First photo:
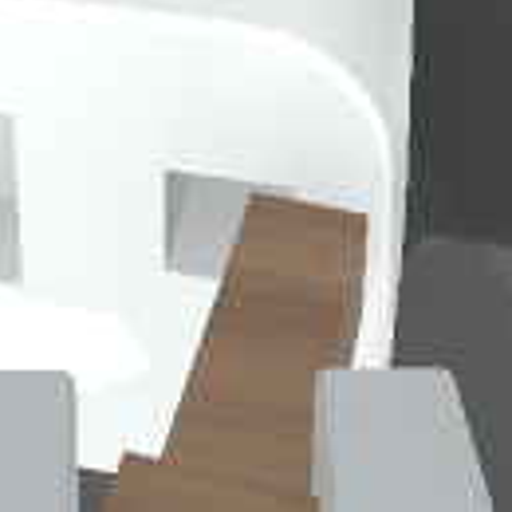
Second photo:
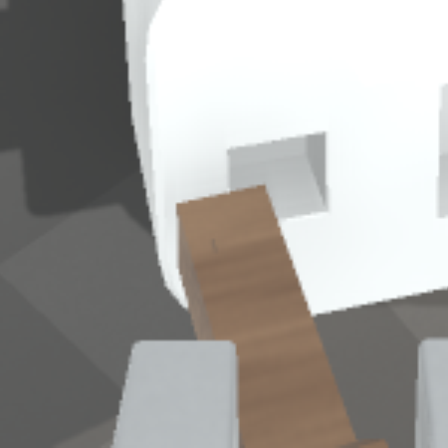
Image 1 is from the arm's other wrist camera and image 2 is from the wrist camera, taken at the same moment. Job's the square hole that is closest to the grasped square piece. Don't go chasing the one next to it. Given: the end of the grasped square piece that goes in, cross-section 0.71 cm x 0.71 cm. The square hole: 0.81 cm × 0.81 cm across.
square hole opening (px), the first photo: [228, 233]
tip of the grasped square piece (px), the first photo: [307, 253]
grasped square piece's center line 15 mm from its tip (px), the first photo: [255, 438]
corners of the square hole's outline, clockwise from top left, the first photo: [163, 171], [293, 190], [292, 293], [166, 274]
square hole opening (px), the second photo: [278, 182]
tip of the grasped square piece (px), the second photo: [221, 226]
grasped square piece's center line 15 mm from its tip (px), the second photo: [274, 397]
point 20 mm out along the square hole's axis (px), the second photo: [345, 390]
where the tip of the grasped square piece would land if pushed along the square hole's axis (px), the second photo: [216, 207]
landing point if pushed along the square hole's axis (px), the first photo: [311, 228]
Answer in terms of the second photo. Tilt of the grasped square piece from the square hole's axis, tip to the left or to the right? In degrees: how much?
left, 2°
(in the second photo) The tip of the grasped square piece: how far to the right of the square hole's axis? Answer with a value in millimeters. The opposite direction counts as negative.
-5.4
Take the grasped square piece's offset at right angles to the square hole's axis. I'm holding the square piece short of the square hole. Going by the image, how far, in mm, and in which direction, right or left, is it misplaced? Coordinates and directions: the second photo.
5.4 mm, left
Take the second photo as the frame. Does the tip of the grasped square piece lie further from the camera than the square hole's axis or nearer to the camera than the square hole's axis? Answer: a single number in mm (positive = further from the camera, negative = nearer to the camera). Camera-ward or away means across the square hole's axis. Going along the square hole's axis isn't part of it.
0.3
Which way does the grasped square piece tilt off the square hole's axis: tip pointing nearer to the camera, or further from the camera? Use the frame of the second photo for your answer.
nearer
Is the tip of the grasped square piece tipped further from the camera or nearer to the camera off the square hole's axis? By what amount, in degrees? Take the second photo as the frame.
nearer, 7°
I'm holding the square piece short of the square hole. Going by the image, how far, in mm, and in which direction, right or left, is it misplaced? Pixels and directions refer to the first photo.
5.0 mm, right
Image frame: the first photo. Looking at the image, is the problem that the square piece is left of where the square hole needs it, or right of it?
It's right of it.
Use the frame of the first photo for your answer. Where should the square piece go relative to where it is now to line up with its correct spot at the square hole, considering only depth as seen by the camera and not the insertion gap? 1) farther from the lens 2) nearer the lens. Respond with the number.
1
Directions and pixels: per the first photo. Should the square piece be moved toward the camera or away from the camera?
away from the camera
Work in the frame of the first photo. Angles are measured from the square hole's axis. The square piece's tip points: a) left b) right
b
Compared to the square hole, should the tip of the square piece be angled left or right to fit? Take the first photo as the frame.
Left.
